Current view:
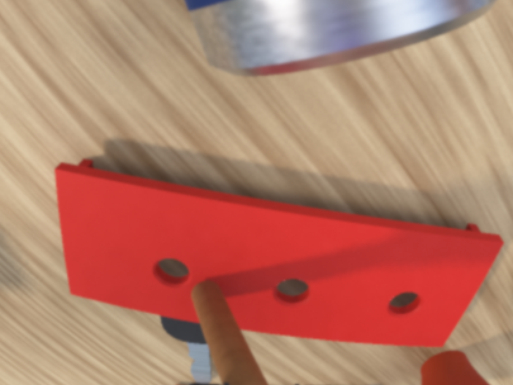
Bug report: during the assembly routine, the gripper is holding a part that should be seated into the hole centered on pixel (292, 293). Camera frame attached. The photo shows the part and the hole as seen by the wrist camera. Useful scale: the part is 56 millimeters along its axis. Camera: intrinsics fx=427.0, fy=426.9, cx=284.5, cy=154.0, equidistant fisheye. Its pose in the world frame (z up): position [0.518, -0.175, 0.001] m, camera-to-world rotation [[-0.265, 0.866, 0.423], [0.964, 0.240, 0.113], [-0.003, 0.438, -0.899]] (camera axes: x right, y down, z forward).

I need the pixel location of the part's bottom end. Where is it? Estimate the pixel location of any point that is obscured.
(205, 293)
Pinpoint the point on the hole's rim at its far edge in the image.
(290, 305)
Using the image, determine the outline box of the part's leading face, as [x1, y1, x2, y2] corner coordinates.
[193, 281, 218, 304]
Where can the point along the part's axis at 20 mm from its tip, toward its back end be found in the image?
(222, 333)
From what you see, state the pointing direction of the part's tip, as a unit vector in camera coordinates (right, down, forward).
[-0.35, -0.17, 0.92]
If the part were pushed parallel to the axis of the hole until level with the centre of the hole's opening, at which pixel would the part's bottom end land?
(206, 288)
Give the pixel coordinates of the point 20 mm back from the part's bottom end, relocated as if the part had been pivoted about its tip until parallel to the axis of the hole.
(193, 351)
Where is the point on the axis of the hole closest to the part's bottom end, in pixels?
(292, 297)
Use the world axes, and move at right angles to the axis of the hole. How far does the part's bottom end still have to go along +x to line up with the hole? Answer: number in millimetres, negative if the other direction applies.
-5.1
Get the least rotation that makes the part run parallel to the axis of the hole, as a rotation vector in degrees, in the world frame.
[16, 20, 0]
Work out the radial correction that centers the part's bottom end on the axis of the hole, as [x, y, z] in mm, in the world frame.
[-5.1, 22.6, 0.0]
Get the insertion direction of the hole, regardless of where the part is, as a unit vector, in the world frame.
[0.00, 0.00, -1.00]
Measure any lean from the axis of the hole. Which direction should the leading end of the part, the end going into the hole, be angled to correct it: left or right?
right
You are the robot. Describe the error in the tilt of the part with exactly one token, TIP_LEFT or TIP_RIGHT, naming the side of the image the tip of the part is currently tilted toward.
TIP_LEFT
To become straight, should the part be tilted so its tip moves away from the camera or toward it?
It should be tilted so its tip moves toward the camera.
